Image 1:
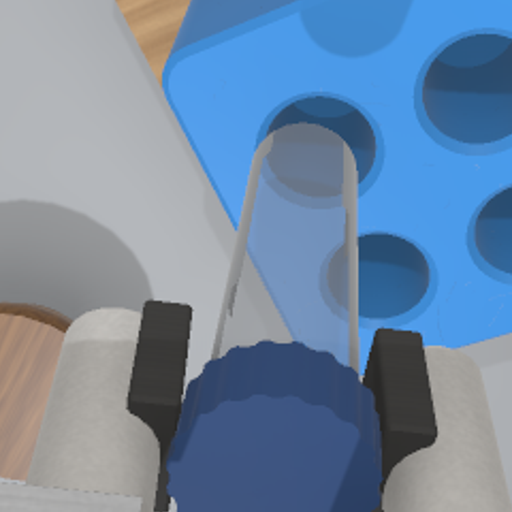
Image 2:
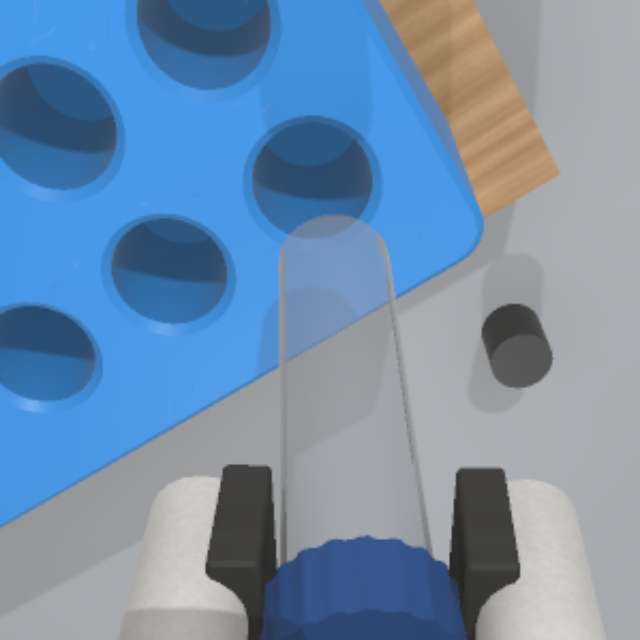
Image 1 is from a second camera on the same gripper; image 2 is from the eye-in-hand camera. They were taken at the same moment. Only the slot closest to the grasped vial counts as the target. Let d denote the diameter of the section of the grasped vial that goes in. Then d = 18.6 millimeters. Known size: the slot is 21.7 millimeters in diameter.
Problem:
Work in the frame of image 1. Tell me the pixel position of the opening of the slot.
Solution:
[319, 152]
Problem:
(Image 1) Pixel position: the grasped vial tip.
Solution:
[303, 171]
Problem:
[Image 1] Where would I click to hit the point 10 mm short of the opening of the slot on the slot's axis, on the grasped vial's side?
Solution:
[317, 177]
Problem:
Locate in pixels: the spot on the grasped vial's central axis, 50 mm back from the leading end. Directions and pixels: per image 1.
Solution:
[289, 315]
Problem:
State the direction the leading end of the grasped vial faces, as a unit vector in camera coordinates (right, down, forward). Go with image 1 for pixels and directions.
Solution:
[0.06, -0.53, 0.84]
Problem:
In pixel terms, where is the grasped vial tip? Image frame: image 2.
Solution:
[334, 261]
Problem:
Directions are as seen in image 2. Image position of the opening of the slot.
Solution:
[312, 186]
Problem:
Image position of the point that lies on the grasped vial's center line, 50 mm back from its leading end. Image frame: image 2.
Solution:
[349, 461]
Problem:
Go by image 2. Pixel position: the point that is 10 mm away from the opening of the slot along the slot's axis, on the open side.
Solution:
[314, 209]
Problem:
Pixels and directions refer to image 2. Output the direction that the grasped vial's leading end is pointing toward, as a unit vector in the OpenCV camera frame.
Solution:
[-0.06, -0.70, 0.71]
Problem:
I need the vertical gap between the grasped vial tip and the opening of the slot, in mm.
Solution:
18.8 mm
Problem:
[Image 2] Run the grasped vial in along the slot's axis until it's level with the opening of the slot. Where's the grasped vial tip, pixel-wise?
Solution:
[329, 215]
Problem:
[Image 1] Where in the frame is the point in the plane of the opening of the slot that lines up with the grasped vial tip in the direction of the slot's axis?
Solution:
[309, 124]
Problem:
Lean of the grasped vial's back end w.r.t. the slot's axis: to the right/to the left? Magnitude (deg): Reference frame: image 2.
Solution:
left, 0.5°
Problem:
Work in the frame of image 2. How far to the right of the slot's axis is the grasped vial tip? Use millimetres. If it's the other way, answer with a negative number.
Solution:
2.6
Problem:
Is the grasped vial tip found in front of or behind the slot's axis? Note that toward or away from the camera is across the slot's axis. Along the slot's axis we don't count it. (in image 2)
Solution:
behind
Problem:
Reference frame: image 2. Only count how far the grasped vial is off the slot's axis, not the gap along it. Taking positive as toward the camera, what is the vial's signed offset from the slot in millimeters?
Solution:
-5.7 mm
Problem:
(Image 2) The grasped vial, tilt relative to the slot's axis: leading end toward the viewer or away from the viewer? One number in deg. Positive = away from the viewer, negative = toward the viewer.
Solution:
-5.8
